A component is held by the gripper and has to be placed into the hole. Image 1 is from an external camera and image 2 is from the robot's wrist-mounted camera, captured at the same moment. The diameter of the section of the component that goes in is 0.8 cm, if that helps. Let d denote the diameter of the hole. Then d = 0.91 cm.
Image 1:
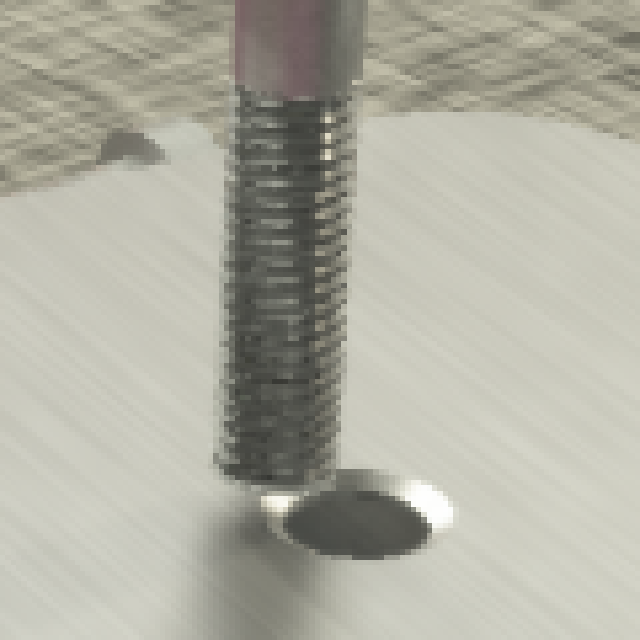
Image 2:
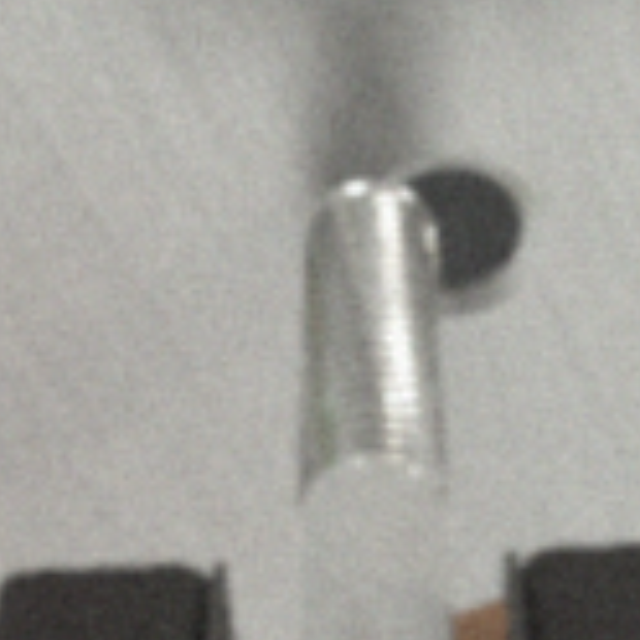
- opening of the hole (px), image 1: [356, 513]
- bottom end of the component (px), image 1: [273, 469]
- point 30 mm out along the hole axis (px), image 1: [385, 68]
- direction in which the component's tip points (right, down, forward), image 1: [0.04, 0.89, 0.45]
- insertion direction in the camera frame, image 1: [0.04, 0.89, 0.45]
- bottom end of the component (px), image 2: [369, 235]
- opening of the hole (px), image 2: [450, 238]
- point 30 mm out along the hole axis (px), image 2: [469, 554]
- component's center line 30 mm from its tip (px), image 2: [373, 558]
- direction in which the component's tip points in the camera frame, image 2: [0.05, -0.67, 0.74]
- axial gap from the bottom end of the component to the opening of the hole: 2.2 mm
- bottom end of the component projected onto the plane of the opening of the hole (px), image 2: [368, 215]
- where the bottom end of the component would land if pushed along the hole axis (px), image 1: [271, 501]

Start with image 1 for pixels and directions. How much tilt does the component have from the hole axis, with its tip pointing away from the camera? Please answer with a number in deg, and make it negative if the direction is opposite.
0

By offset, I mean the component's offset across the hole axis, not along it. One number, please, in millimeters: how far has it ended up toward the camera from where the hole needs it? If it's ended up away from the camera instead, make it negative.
-0.9 mm

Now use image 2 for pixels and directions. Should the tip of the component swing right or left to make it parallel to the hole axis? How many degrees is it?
0°
